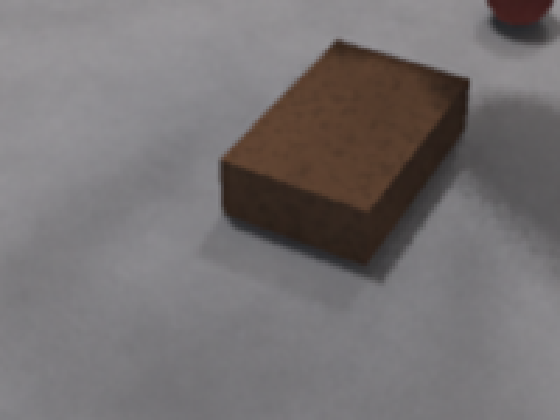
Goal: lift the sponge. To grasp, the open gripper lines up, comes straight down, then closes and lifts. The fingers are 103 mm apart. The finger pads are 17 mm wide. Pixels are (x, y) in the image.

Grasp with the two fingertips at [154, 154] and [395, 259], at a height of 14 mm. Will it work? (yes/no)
yes
